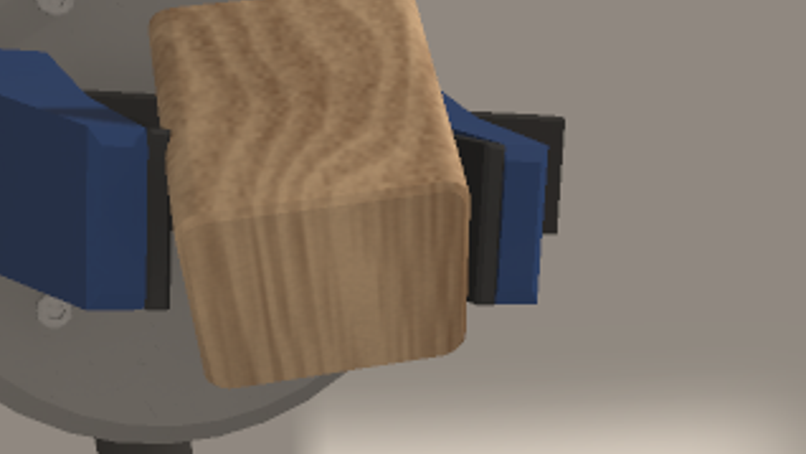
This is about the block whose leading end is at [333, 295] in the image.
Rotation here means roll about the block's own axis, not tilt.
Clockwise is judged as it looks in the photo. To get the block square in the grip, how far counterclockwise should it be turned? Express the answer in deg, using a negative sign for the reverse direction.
-17
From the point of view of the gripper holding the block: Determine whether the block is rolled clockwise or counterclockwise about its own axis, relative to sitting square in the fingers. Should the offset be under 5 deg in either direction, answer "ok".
clockwise
